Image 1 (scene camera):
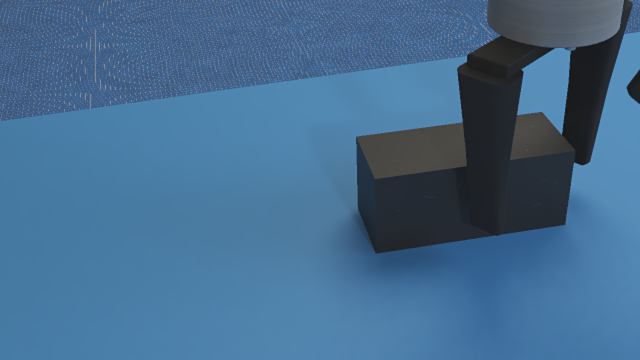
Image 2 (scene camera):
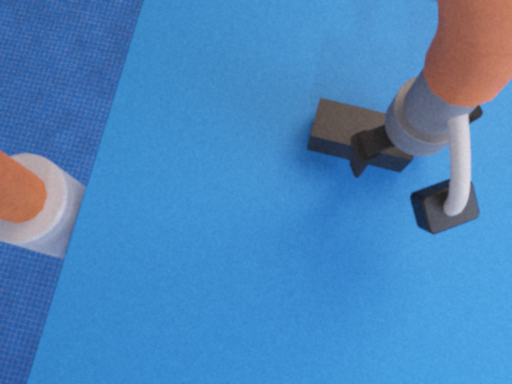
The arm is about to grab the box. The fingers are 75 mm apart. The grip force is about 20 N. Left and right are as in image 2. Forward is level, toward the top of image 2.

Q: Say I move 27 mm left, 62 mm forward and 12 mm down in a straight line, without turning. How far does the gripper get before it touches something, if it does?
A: About 9 mm
